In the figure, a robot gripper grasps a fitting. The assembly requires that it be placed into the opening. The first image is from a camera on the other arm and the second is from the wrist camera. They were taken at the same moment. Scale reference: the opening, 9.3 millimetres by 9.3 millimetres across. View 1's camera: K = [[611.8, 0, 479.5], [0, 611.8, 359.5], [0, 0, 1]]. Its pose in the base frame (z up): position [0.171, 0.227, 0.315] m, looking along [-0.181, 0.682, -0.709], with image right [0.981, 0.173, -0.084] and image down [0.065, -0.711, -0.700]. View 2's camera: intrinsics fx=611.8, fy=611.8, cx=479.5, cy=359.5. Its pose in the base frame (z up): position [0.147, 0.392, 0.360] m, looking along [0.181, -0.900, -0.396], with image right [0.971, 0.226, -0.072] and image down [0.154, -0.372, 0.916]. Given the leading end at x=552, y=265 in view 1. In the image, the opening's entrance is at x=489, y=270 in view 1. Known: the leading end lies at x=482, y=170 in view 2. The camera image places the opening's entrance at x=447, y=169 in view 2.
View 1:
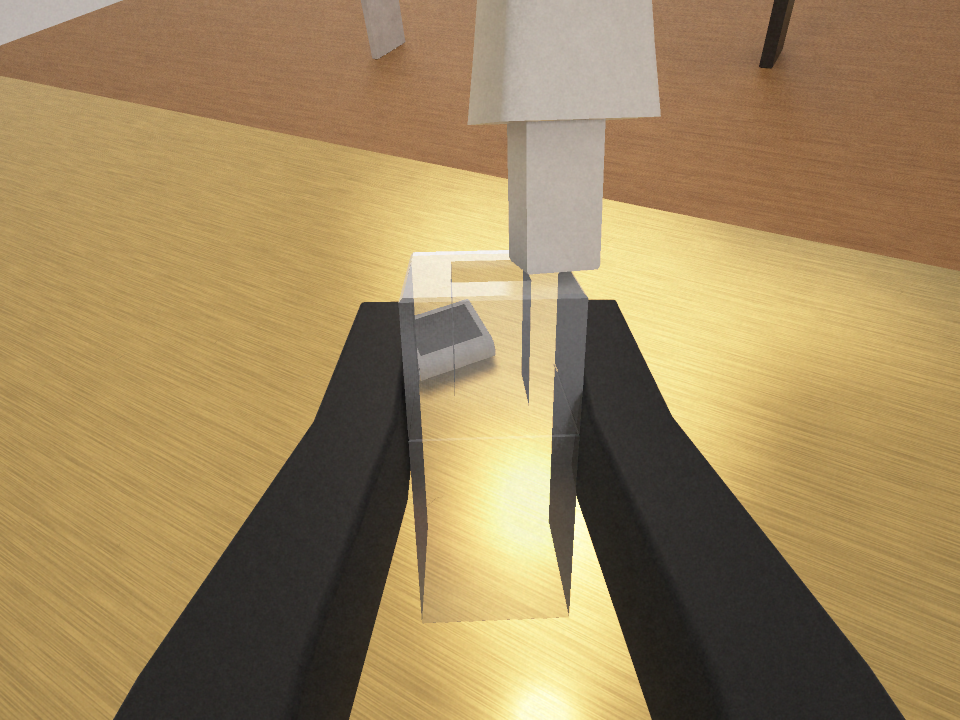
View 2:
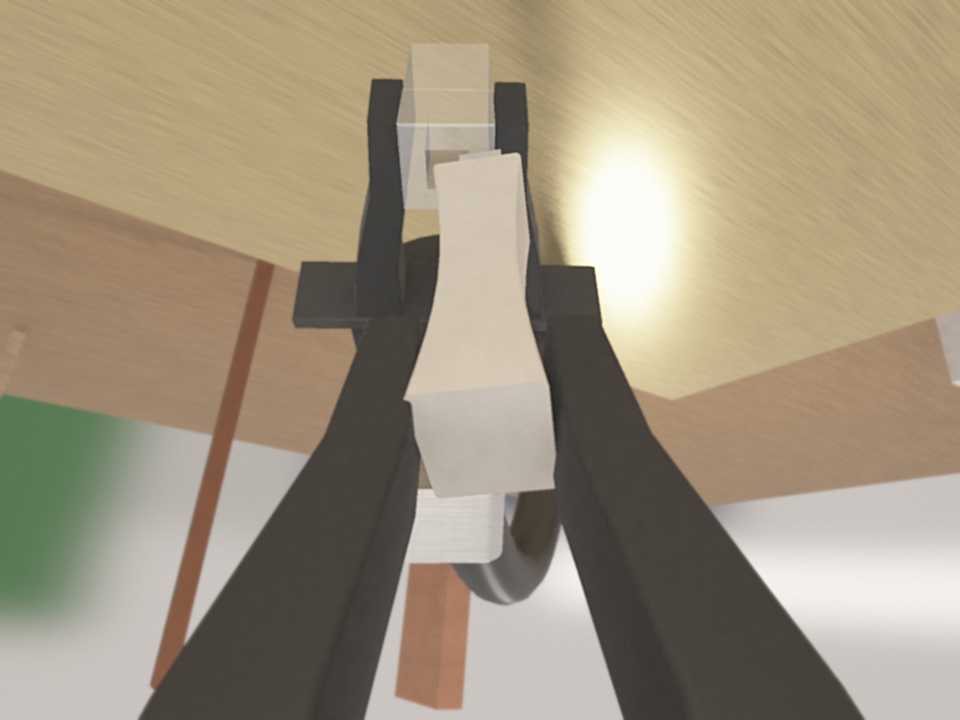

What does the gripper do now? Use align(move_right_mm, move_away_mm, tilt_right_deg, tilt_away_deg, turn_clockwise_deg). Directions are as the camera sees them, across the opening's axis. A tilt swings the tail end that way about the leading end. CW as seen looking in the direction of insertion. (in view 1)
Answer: align(-7.7, -0.8, 1, -4, 9)
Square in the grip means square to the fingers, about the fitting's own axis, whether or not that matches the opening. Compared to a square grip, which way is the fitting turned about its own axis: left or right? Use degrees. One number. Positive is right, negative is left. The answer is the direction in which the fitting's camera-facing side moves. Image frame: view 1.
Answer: 9
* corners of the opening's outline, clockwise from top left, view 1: x=451, y=261, x=523, y=259, x=531, y=280, x=450, y=282
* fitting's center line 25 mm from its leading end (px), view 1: x=554, y=35
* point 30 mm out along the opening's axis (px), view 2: x=443, y=251
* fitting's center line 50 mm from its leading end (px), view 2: x=484, y=309
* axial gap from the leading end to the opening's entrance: 0.5 mm
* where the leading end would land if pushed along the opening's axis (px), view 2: x=482, y=169
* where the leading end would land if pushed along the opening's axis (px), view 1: x=552, y=268
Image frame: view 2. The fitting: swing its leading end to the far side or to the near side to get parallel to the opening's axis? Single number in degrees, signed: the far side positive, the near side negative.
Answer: -4
